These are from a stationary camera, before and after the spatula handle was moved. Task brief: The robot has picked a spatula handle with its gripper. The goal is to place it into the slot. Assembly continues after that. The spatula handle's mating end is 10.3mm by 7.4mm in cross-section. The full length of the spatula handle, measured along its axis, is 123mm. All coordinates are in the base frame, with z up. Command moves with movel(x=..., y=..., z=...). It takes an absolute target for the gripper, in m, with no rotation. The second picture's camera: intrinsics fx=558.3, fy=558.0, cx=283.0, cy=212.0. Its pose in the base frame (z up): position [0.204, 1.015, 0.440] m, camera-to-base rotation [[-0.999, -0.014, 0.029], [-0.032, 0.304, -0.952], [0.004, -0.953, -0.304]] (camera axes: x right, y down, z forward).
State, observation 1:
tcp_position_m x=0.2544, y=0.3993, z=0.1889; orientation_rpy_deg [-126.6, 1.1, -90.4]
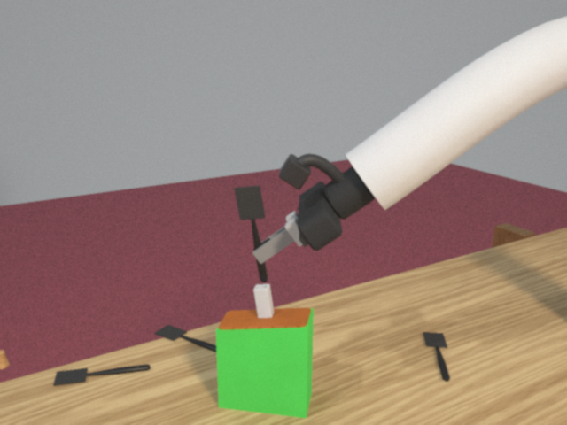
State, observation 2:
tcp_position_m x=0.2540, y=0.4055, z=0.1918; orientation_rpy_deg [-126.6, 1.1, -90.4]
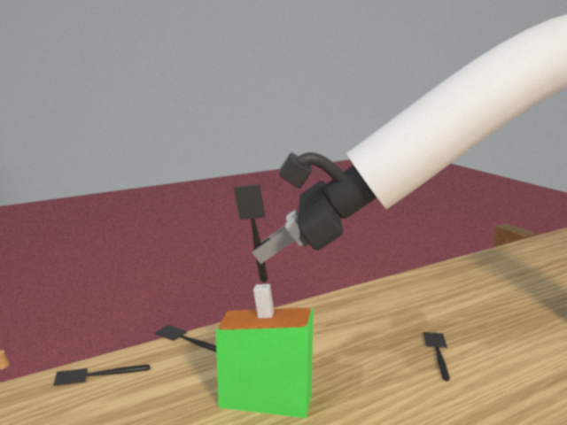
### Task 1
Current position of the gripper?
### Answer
x=0.2540, y=0.4055, z=0.1918
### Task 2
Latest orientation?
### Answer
[-126.6, 1.1, -90.4]
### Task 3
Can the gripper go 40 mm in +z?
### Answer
movel(x=0.2540, y=0.4055, z=0.2318)
